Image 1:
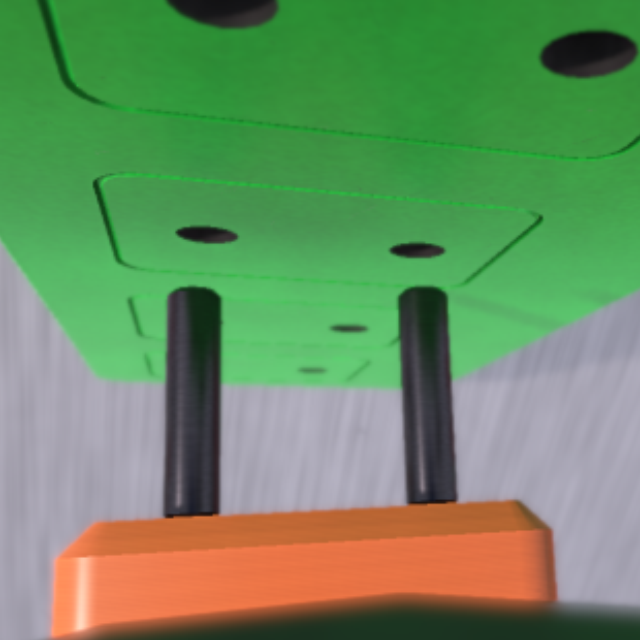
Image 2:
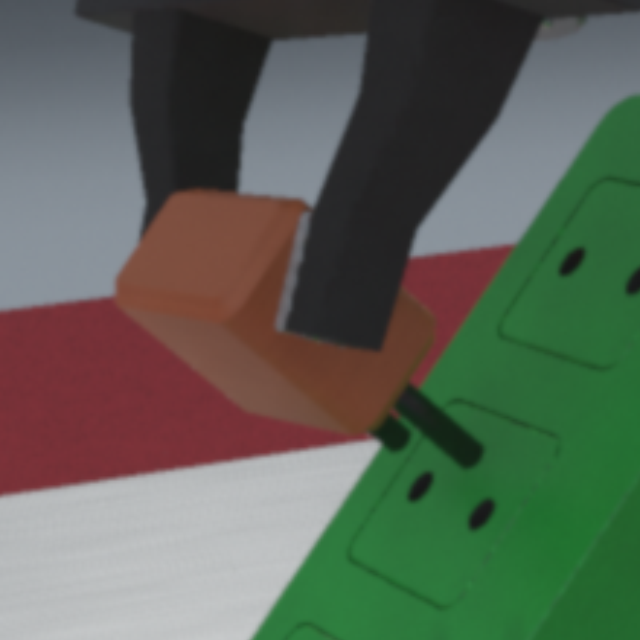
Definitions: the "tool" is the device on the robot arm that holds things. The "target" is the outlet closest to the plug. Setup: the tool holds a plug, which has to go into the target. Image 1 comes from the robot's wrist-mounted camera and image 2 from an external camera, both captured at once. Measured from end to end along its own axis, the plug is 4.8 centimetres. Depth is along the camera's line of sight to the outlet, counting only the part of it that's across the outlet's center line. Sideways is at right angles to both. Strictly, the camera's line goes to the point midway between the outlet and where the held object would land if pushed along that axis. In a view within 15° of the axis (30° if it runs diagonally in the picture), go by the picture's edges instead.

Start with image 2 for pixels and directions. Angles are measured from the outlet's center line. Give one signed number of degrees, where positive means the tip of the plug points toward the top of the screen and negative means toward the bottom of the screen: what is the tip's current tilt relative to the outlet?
-3
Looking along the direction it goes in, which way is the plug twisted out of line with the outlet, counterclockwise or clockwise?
It's twisted 6° counterclockwise out of line.
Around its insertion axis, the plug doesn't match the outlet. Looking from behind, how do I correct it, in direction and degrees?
Clockwise by 6°
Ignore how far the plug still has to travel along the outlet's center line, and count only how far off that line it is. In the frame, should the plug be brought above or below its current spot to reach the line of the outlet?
Below
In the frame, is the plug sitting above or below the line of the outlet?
Above
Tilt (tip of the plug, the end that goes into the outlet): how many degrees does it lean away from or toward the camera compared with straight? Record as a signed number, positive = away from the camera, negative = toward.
2°
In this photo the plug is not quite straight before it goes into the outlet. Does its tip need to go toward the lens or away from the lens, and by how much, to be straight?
Toward the lens, 2°
